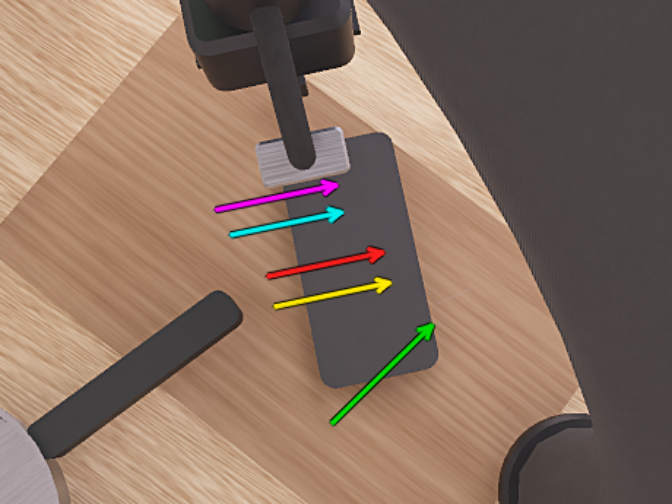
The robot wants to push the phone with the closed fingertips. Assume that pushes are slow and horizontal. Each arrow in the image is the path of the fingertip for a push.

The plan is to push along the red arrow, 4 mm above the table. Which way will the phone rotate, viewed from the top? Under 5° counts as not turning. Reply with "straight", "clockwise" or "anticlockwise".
straight
